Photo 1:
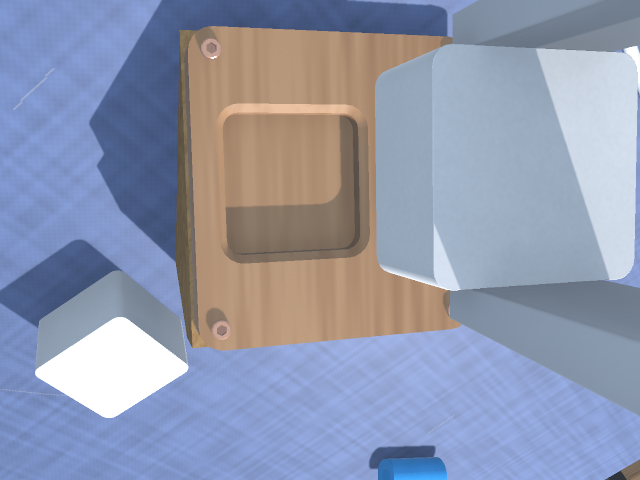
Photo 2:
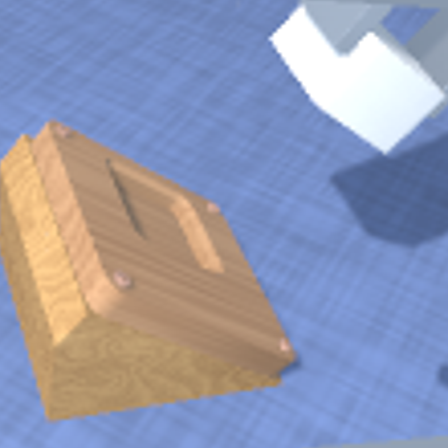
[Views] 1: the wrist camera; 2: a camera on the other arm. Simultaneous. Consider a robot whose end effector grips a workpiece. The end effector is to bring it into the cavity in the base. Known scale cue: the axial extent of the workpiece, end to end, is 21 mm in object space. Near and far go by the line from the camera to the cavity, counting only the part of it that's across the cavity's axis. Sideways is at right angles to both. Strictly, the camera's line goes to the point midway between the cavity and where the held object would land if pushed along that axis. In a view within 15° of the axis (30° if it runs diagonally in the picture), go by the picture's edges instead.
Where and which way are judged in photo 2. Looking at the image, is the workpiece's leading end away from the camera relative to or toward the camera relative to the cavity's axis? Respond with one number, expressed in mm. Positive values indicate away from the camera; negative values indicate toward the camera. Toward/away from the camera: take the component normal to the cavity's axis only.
-9.5
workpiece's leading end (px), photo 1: [466, 171]
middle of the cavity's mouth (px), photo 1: [295, 183]
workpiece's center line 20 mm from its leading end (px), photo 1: [535, 168]
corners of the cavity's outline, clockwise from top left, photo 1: [223, 111], [360, 112], [363, 249], [228, 256]
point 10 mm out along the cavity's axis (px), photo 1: [306, 182]
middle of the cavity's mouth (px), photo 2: [165, 216]
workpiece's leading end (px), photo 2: [328, 96]
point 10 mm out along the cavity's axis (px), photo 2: [185, 194]
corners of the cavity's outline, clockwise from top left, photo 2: [108, 159], [185, 199], [222, 272], [140, 235]
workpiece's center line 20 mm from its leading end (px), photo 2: [383, 40]
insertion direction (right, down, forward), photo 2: [-0.63, 0.63, 0.46]
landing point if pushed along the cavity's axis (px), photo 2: [181, 246]
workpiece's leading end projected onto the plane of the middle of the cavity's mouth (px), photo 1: [347, 177]
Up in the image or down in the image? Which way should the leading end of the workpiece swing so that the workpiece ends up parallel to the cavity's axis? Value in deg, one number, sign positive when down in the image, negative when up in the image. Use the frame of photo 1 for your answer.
0
